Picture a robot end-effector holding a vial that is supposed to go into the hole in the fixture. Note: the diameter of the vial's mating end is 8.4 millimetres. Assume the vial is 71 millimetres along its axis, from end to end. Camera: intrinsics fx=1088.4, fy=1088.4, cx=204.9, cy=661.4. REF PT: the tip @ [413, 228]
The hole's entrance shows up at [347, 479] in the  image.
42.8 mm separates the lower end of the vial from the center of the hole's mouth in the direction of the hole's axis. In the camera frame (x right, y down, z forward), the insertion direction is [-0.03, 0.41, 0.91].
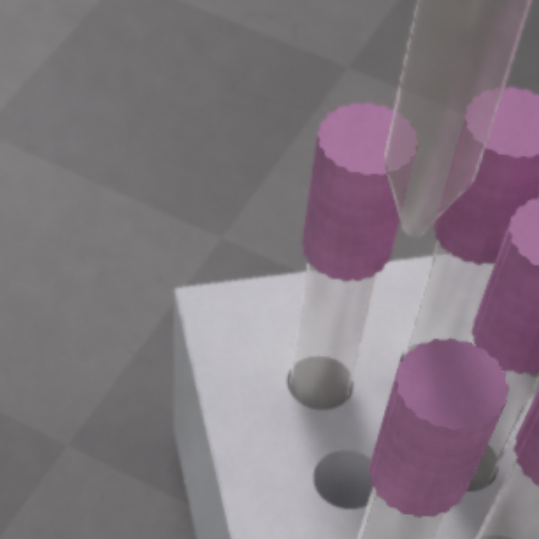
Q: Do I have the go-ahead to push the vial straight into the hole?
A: Yes. It's lined up and straight, so push it straight in.

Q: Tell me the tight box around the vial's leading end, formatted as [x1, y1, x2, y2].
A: [402, 220, 424, 236]

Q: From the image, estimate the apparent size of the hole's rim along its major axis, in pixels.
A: 70 px

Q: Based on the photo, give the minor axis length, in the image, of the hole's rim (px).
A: 58 px

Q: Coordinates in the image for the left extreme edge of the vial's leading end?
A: [402, 226]

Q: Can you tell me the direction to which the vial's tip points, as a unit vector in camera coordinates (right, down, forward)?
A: [-0.03, 0.41, 0.91]

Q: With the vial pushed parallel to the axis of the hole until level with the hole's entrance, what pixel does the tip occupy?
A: [347, 480]

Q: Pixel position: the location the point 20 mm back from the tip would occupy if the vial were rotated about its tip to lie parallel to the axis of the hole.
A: [465, 31]
